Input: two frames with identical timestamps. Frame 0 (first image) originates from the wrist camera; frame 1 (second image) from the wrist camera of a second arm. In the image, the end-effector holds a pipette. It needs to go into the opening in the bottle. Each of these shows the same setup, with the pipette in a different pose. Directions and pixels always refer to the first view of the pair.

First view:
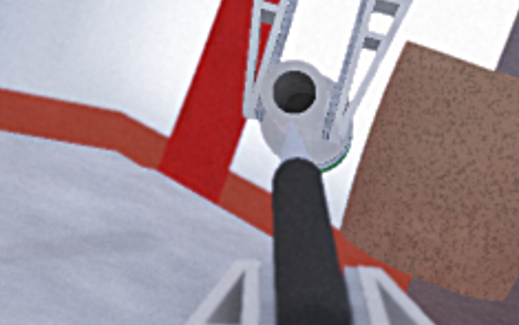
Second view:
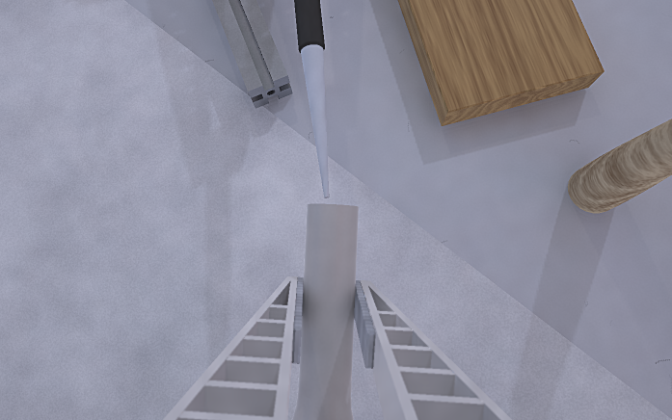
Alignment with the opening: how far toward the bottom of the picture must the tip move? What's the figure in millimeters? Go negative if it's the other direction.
-7.5
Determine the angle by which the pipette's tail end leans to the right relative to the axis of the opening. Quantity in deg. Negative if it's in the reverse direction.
3
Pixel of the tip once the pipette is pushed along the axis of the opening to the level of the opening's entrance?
(292, 125)

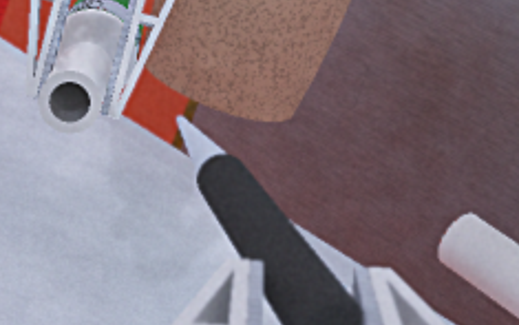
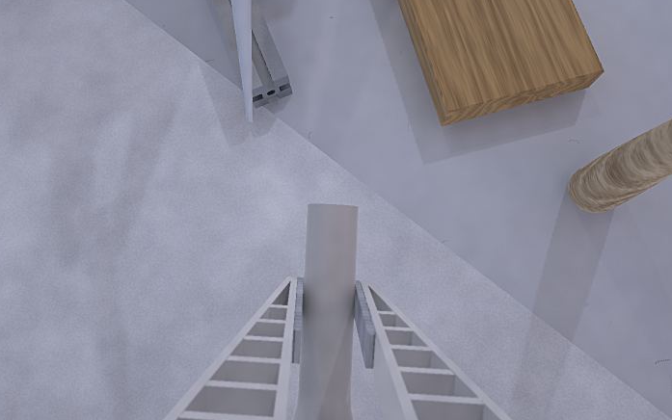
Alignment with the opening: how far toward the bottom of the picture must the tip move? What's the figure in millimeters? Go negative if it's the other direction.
0.2
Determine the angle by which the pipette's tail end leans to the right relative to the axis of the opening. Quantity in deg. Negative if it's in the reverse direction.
8
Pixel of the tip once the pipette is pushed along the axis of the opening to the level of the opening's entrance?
(179, 101)

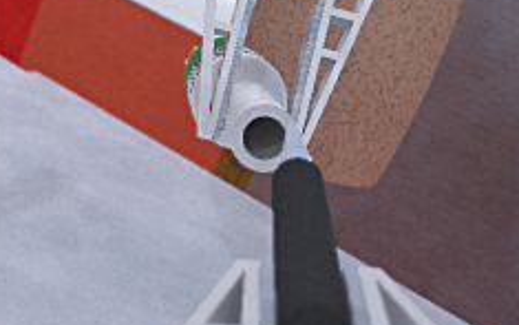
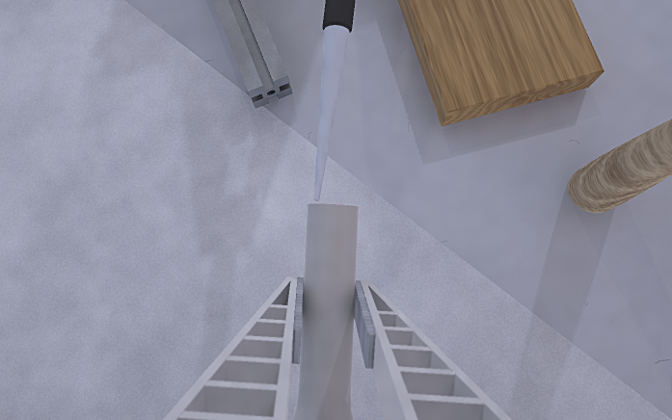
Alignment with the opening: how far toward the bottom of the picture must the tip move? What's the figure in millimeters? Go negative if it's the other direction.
3.1
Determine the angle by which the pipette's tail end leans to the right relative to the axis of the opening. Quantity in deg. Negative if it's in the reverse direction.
-5
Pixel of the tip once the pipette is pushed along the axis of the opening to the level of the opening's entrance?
(291, 124)

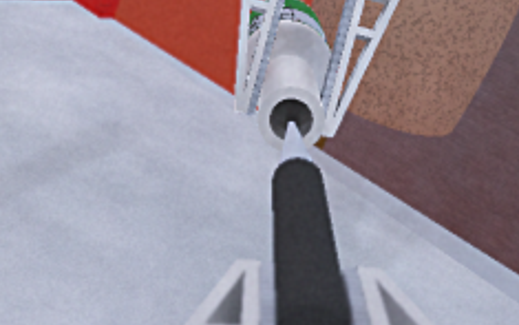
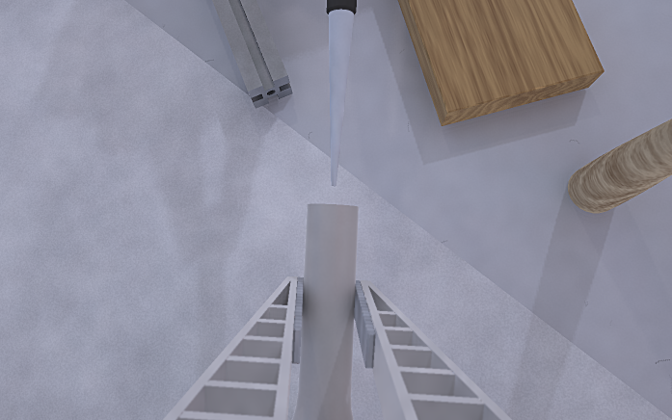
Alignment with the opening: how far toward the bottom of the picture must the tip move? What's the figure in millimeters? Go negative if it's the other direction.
0.0
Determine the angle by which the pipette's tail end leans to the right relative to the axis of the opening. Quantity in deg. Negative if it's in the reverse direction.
0
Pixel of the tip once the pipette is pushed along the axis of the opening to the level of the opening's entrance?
(291, 119)
